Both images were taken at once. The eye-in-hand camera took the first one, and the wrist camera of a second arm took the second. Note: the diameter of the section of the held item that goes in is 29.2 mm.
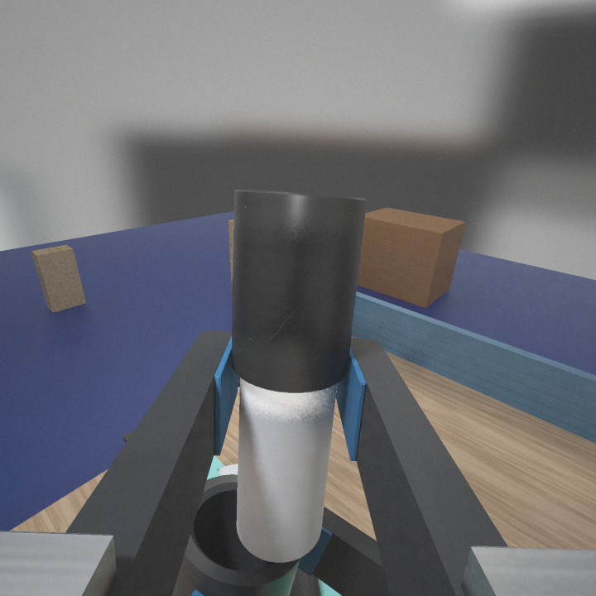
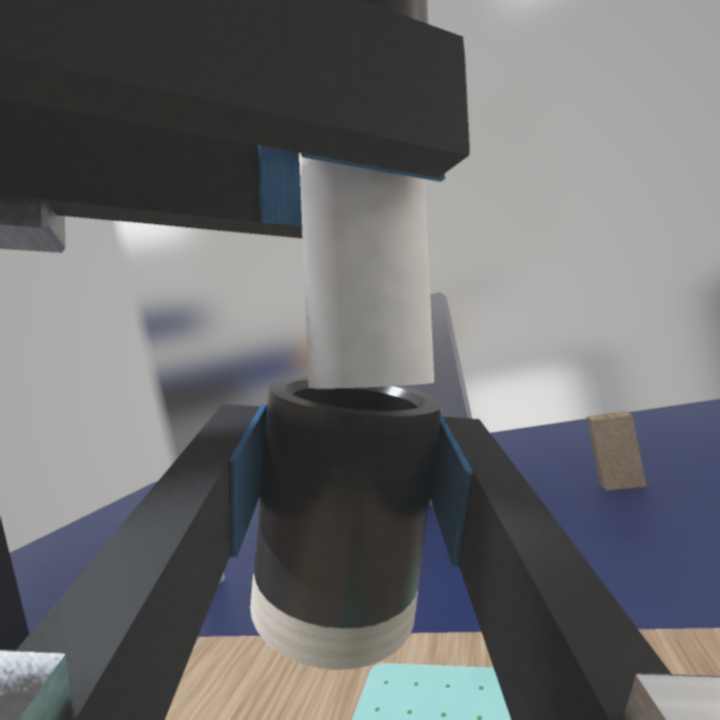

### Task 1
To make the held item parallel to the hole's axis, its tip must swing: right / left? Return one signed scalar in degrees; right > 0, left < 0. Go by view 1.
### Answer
-10

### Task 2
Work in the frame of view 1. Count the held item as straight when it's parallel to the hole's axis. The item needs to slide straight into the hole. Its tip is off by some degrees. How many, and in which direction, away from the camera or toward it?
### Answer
6 degrees, away from the camera.

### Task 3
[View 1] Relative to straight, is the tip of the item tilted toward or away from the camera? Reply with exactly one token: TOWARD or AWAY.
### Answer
AWAY

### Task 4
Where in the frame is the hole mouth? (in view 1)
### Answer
x=242, y=520

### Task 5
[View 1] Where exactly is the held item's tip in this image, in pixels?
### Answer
x=279, y=520

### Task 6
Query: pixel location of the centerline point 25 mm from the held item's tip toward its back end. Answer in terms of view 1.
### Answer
x=283, y=459

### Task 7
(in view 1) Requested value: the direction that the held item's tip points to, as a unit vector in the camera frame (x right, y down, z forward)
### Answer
[-0.07, 0.96, 0.27]

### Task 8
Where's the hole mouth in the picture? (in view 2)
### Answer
x=355, y=392

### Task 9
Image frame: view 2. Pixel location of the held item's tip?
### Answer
x=371, y=384

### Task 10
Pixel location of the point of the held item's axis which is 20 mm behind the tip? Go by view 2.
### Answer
x=367, y=299

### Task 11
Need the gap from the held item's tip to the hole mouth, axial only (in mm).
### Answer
4.7

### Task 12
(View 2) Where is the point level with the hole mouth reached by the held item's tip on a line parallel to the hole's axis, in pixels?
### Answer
x=369, y=403

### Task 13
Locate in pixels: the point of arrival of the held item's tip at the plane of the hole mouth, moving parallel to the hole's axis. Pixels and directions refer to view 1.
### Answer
x=276, y=531

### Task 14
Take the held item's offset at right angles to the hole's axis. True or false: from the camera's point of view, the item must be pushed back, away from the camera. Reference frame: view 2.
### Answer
True

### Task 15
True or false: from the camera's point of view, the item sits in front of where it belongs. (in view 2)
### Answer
True

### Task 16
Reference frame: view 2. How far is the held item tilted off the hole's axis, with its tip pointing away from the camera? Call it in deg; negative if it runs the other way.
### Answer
-8

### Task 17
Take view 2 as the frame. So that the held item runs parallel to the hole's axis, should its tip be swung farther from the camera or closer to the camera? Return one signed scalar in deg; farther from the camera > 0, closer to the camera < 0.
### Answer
8
